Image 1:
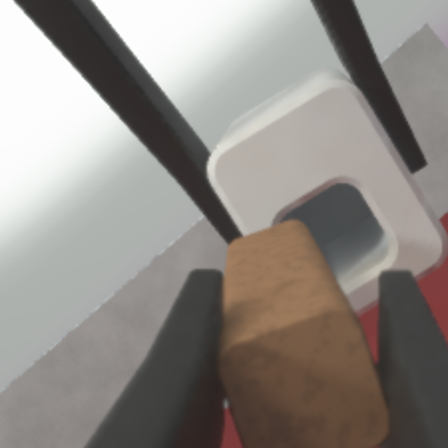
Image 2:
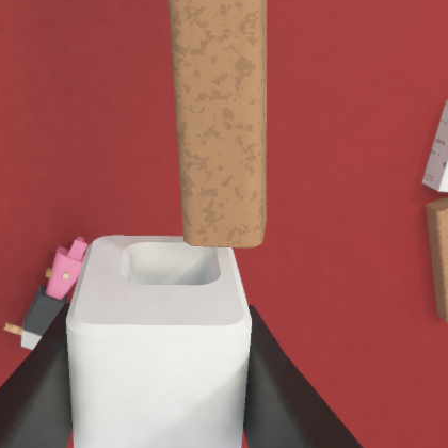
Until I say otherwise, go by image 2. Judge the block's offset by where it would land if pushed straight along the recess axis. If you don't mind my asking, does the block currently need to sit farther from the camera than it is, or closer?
farther
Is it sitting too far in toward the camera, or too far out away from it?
Too far in toward the camera
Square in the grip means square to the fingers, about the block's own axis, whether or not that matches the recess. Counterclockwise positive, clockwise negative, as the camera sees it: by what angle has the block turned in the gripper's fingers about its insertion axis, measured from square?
19°
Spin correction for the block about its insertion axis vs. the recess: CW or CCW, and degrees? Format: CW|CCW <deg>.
CCW 13
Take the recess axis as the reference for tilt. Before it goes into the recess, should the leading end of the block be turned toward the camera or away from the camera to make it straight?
toward
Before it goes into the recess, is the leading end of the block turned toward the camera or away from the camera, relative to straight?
away
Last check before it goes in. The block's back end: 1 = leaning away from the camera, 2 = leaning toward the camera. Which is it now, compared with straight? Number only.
2
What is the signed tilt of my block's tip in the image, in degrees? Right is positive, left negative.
5°
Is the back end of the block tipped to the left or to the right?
left
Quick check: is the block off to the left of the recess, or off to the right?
It's off to the right.
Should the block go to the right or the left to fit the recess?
It should go to the left.
